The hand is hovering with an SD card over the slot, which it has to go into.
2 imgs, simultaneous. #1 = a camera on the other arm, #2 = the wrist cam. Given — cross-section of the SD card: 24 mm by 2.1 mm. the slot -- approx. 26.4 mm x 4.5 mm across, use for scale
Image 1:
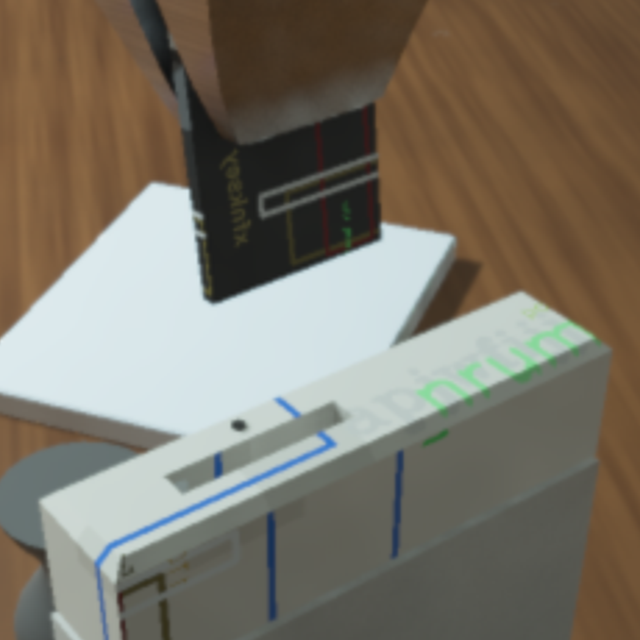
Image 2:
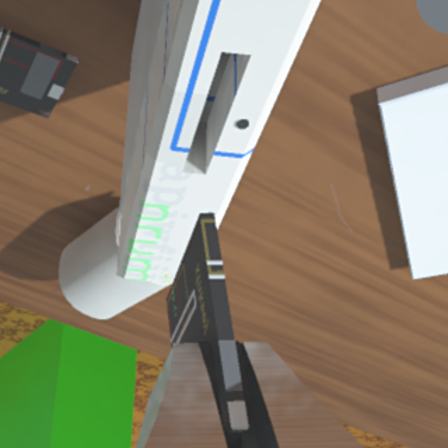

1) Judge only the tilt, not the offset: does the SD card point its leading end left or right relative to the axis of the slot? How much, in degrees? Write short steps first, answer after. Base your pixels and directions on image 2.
Leading end at (187, 259)
10 mm back along its center line: (195, 315)
If it were straight, that would be at (185, 315)
The difference has a component of 9.3 px right
At about 6.82 px/mm, that's 9.3 / 6.82 = 1.4 mm
Its rear end leans asin(1.4 / 10) = 8° that way, so its leading end points left
So: 8° left

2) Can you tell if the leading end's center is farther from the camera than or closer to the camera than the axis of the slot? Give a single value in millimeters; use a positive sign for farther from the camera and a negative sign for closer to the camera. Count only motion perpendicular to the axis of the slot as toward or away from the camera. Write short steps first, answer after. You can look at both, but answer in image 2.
Image 2: leading end at (187, 259), slot at (212, 120)
Image 1: leading end at (295, 270), slot at (261, 445)
Let g be the gap along the axis, d the offset away from image 2's camera, and s the offset to the right in image 2
s ≈ -3.5 mm
In image 2 it looks 20.1 mm out along the axis: 0.71 g + 0.71 d + 0.01 s = 20.1
In image 1 it looks 4.4 mm across the axis (right is positive): 0.68 d - 0.73 s = 4.4
Solving: g = 25.6 mm, d = 2.7 mm
So: 2.7

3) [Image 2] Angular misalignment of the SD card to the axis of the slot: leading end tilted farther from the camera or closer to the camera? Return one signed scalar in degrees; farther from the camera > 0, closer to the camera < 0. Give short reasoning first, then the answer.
Leading end at (187, 259)
10 mm back along its center line: (195, 315)
If it were straight, that would be at (185, 315)
The difference has a component of 1.2 px farther from the camera
At about 3.29 px/mm, that's 1.2 / 3.29 = 0.4 mm
Its rear end leans asin(0.4 / 10) = 2° that way, so its leading end points closer to the camera
So: -2

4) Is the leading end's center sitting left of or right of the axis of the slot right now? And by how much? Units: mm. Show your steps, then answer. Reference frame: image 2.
Leading end at (187, 259), slot at (212, 120)
Gap along the axis ≈ 25.7 mm
Pushed straight in, it lands at (191, 133)
Its miss has a component of 21.3 px left
Scale that way ≈ 6.1 px/mm
Offset = 21.3 / 6.1 = 3.5 mm
So: 3.5 mm left

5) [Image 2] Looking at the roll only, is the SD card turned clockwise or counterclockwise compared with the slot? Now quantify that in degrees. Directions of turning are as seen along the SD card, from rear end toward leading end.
0°
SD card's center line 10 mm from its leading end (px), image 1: (287, 188)
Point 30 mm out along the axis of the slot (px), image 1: (256, 236)
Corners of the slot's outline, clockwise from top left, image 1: (162, 476), (333, 400), (354, 417), (182, 494)
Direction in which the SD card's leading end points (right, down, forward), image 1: [0.10, 0.85, 0.52]
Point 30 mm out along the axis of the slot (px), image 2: (210, 272)
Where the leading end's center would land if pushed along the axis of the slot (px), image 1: (296, 446)

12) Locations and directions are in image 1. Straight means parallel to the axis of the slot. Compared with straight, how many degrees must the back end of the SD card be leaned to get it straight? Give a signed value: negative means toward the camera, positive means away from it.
-7°
